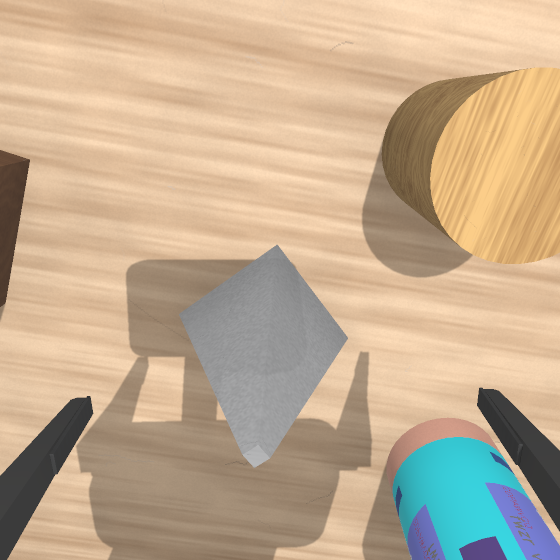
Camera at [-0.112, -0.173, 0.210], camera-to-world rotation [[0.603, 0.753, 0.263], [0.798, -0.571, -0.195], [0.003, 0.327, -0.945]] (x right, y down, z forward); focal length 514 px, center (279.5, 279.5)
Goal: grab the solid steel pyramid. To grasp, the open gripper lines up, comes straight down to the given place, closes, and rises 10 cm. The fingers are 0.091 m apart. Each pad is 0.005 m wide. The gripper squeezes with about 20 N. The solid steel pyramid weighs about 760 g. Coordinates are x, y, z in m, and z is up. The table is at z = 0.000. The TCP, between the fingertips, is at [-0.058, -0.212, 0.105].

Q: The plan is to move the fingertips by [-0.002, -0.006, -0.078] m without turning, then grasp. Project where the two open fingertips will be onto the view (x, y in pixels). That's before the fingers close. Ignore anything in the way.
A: [147, 295] and [386, 290]

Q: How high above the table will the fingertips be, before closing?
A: 0.026 m

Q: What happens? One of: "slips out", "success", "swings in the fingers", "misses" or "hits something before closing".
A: slips out

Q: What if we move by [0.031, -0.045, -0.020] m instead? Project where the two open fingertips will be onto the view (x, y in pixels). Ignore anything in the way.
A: [78, 512] and [376, 506]

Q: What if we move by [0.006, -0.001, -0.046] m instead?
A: [151, 341] and [432, 335]

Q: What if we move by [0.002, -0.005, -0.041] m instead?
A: [129, 344] and [419, 338]
